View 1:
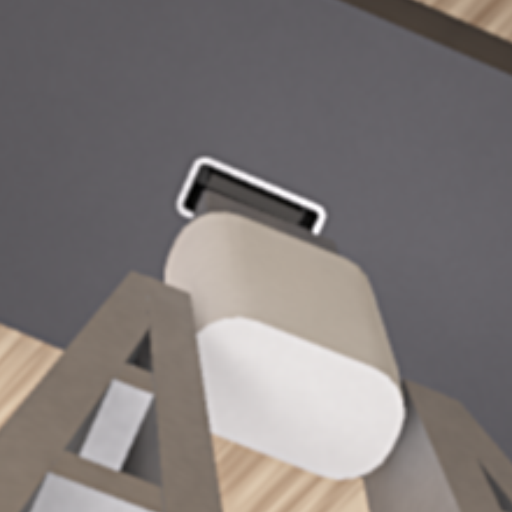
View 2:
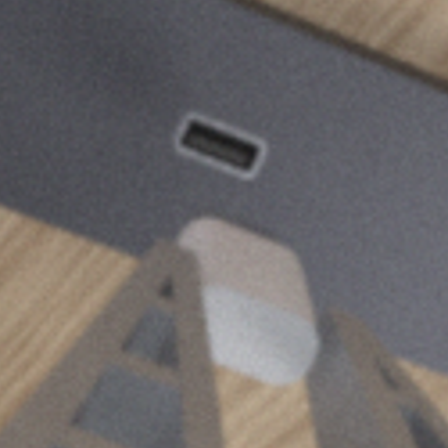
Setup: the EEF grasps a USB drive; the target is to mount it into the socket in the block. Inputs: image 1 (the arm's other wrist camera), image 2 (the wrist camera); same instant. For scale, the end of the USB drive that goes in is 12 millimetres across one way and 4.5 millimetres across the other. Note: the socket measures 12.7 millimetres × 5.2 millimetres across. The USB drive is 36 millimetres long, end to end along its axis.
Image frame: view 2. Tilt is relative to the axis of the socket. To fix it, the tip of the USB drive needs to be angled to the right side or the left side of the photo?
It needs to be angled to the left side.

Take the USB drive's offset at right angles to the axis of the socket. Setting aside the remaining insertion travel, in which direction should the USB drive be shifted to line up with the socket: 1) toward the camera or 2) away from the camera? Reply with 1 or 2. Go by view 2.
1

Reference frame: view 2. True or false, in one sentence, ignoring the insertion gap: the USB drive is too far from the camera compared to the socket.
True, it is too far from the camera.

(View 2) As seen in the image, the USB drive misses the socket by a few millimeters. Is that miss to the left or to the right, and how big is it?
To the left, 2.5 mm

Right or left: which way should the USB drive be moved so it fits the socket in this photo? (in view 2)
right

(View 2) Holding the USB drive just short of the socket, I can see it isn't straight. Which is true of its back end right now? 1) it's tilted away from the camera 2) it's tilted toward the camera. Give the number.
2
